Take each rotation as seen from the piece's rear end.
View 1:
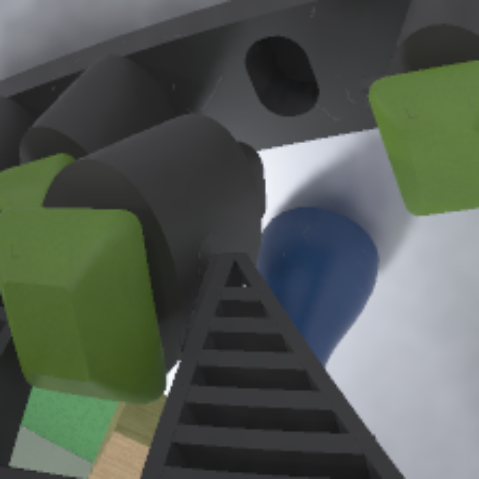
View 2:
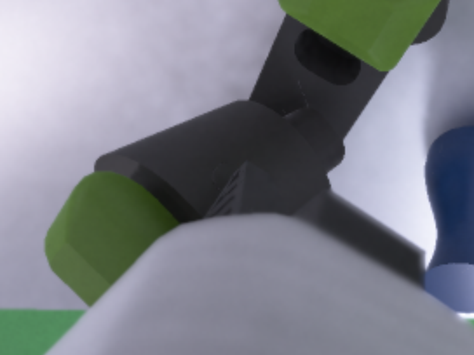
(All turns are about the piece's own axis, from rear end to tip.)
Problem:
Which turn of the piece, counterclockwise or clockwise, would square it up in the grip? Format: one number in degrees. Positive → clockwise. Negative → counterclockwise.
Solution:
-1
